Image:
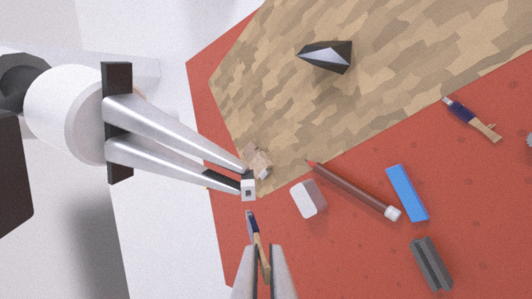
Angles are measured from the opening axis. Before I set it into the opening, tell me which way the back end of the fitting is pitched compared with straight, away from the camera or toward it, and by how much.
Toward the camera by 7.2°
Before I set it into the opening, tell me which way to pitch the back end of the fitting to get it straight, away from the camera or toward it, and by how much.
Away from the camera by 7.2°
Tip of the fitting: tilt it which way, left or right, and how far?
7.0° to the right
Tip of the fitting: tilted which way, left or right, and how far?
7.0° to the left
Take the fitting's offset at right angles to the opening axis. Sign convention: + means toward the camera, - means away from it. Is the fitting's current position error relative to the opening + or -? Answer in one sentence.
The error is -.
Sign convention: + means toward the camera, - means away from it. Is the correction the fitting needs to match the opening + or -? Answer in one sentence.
The correction is +.
